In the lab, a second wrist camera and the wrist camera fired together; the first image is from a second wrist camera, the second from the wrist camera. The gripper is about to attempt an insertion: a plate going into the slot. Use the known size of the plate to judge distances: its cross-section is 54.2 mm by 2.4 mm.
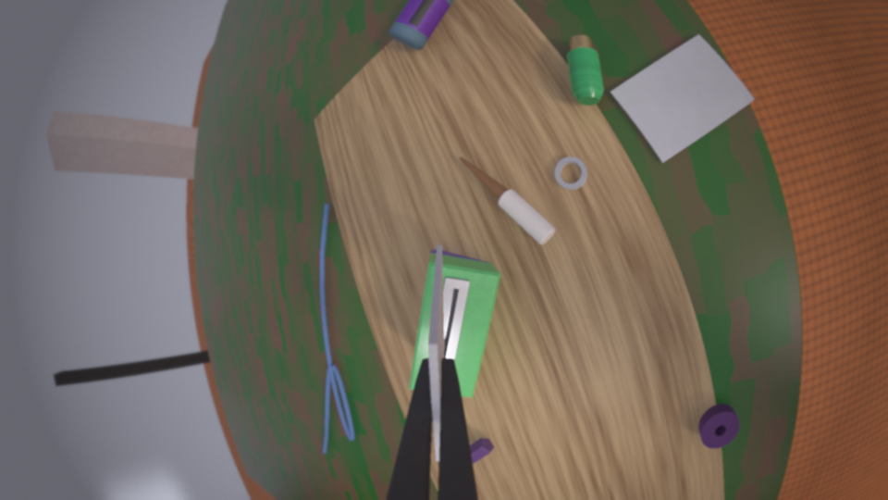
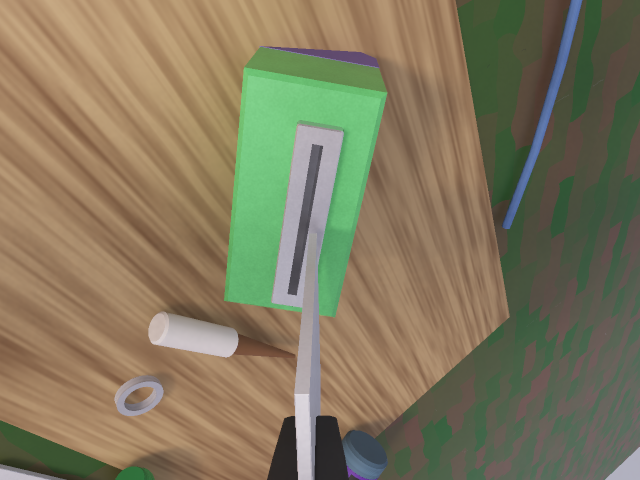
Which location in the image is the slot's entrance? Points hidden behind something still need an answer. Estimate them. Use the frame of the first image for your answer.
(447, 334)
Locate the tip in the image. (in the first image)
(441, 294)
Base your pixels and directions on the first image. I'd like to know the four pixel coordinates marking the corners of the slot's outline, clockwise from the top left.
(453, 288), (459, 289), (442, 375), (437, 374)
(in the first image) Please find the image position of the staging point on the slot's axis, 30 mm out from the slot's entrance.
(449, 357)
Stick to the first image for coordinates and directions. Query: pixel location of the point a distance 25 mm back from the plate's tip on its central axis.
(440, 319)
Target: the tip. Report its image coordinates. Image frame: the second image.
(315, 311)
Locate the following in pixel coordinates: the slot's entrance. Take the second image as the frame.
(303, 226)
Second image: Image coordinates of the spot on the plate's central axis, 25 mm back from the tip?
(313, 351)
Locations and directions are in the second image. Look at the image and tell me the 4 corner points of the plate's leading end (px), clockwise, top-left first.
(309, 233), (317, 233), (320, 381), (313, 381)
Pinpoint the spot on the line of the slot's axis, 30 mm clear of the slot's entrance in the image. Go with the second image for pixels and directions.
(297, 280)
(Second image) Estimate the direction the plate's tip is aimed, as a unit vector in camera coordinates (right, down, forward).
[0.01, -0.32, 0.95]
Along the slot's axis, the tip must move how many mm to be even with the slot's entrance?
9.5 mm
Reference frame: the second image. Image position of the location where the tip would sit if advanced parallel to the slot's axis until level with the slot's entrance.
(316, 293)
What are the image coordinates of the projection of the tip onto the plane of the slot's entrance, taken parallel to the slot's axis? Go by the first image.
(440, 289)
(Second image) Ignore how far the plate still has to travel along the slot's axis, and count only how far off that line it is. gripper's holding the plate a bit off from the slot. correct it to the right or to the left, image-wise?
to the left
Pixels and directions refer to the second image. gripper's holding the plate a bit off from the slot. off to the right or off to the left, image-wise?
to the right
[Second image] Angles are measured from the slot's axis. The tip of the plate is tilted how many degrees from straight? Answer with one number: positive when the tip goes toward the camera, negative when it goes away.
-11°
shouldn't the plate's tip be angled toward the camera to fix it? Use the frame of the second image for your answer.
yes
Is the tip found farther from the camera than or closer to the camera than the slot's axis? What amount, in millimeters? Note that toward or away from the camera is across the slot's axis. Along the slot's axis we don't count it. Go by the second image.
26.2 mm farther
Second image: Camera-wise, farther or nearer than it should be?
Farther
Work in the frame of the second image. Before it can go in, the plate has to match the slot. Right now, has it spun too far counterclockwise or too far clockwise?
counterclockwise
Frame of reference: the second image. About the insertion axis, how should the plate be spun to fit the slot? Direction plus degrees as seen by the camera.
CW 11°
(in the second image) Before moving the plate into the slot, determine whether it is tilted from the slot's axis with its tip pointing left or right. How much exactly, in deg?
0°
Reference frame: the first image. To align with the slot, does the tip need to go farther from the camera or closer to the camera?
farther
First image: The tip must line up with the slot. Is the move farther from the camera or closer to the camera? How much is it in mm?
26.8 mm farther
